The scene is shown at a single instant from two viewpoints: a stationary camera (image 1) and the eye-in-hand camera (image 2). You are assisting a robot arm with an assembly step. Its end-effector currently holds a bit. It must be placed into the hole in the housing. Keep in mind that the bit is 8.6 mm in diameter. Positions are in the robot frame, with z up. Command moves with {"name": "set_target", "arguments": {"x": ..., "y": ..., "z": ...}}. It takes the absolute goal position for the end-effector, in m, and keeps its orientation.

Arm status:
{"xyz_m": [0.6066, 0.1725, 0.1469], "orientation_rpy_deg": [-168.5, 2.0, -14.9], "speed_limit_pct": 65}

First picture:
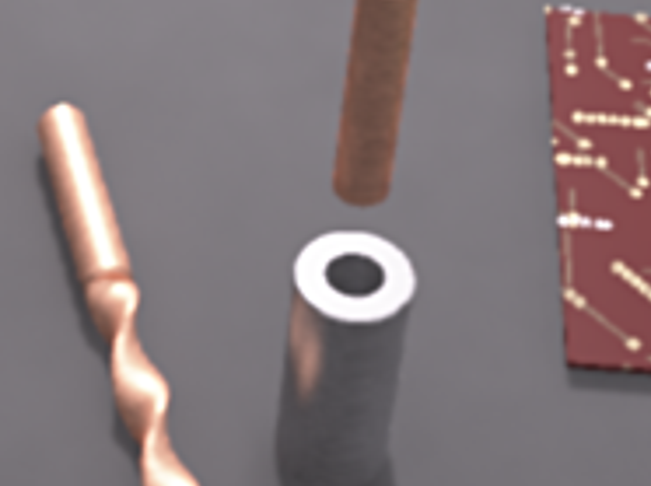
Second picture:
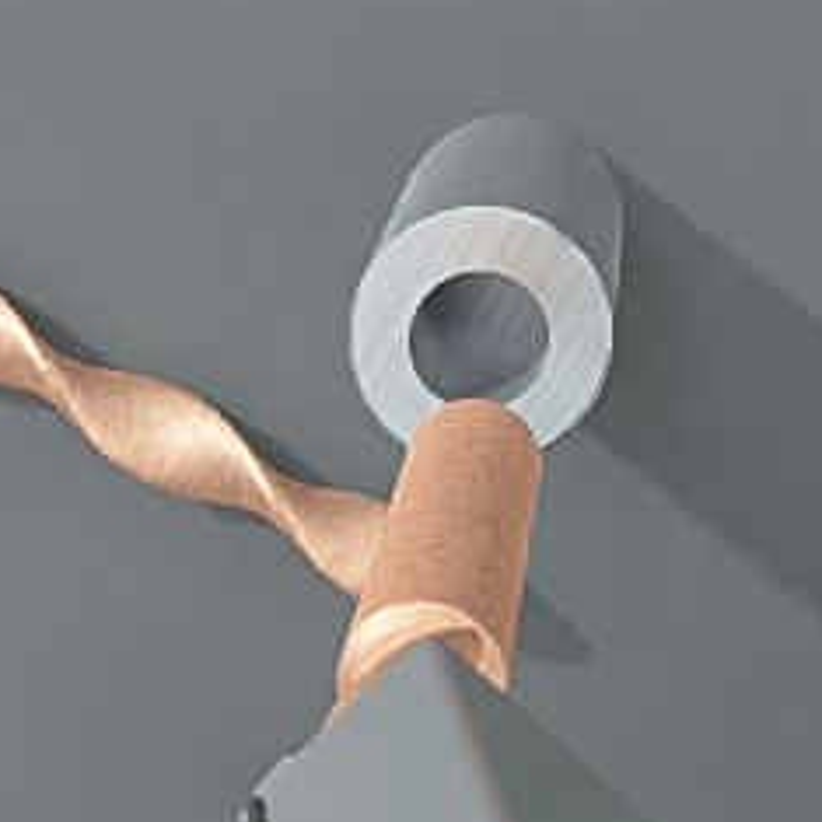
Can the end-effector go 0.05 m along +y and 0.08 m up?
{"name": "set_target", "arguments": {"x": 0.6066, "y": 0.2225, "z": 0.2269}}
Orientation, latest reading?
[-168.5, 2.0, -14.9]
